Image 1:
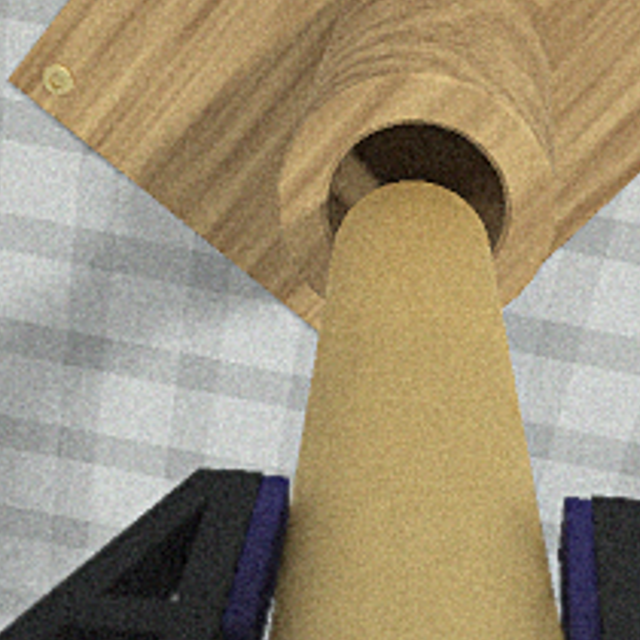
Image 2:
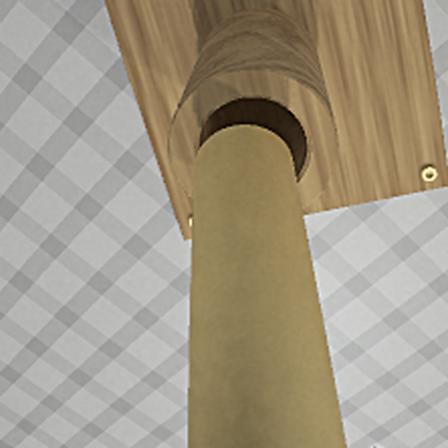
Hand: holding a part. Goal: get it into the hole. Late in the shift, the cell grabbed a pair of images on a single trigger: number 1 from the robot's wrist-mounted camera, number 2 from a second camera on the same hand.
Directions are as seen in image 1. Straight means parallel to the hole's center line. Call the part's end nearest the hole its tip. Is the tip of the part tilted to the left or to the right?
The tip is tilted to the left.
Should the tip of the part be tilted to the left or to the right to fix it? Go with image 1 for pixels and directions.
The tip should be tilted to the right.
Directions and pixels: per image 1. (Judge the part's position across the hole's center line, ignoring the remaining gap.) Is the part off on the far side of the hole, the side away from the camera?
Yes
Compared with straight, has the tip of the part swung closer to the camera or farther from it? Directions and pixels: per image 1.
farther
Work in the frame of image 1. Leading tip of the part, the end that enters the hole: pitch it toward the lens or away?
Toward the lens
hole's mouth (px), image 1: [415, 211]
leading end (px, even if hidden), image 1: [411, 253]
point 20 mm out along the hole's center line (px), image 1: [401, 295]
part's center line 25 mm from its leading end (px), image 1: [412, 338]
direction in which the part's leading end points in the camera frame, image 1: [0.03, -0.38, 0.93]
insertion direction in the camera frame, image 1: [0.09, -0.50, 0.86]
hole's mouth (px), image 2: [252, 150]
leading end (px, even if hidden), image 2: [243, 163]
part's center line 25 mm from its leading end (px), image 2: [251, 261]
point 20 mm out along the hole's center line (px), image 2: [248, 202]
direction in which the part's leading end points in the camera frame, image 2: [-0.08, -0.63, 0.77]
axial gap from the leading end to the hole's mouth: 0.0075 m
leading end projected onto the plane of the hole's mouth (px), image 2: [245, 146]
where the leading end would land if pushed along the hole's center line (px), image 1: [416, 224]
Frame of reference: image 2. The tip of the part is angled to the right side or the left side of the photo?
It is angled to the left side.
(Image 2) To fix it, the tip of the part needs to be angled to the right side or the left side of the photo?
It needs to be angled to the right side.
